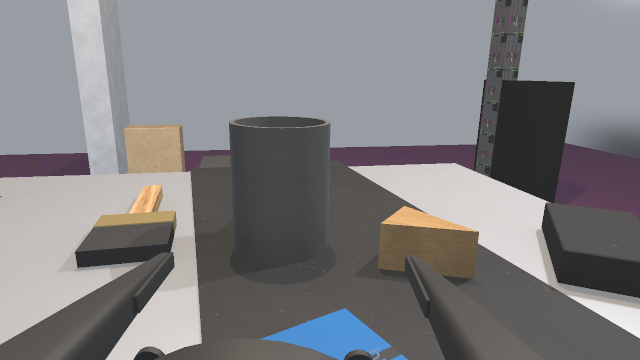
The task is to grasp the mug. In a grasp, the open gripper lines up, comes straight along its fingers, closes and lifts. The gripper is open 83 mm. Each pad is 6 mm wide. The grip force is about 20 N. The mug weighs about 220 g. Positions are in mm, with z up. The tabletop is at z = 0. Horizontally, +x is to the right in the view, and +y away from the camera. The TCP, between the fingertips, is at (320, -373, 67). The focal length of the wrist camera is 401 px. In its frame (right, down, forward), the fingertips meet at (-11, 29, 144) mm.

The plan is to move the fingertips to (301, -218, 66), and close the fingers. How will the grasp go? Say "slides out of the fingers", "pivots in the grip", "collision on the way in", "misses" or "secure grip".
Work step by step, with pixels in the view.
Open fingertips: (223, 164) and (336, 166)
Their height above the table: 66 mm
Way in: clear.
The fingers overlap it by 27 mm from their tips.
Width at the pads: 69 mm
Once gripped, the pads press on it about 20° from head-on.
Weight: about 220 g
Center of mass: (283, 190)
The pads can hold that.
Answer: secure grip
